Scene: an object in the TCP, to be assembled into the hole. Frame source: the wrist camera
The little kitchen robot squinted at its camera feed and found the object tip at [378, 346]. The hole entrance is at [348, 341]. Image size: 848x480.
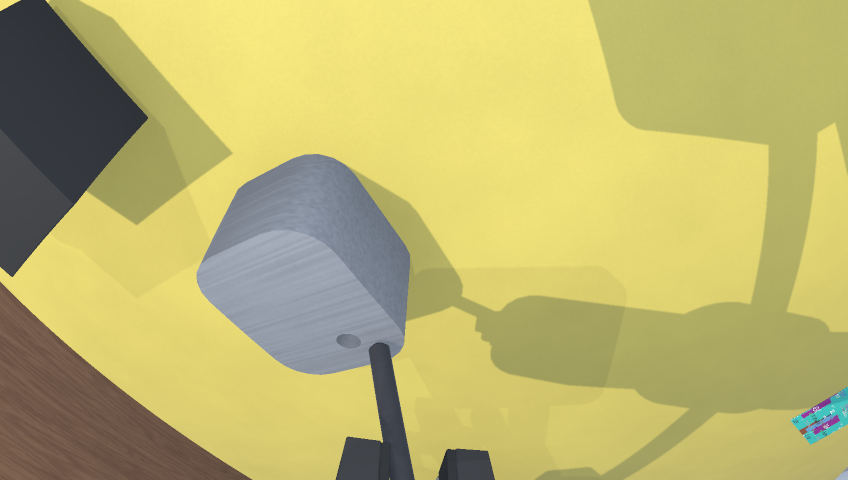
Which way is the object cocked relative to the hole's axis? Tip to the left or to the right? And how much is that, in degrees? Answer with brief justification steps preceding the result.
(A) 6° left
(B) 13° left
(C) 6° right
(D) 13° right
Tip at [378, 346]
30 mm back along its center line: [396, 451]
If it were straight, that would be at [367, 450]
The difference has a component of 29.9 px to the right
At about 4.34 px/mm, that's 29.9 / 4.34 = 6.9 mm
Its rear end leans asin(6.9 / 30) = 13° that way, so its tip points to the left
Final answer: B
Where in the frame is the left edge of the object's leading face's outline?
[371, 346]
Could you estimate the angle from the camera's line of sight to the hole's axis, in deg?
55
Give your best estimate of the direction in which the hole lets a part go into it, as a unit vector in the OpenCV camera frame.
[0.05, -0.69, 0.72]
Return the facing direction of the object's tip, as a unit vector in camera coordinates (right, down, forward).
[-0.18, -0.71, 0.68]
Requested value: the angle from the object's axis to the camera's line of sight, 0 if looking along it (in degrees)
57
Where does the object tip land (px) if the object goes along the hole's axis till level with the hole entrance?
[378, 343]
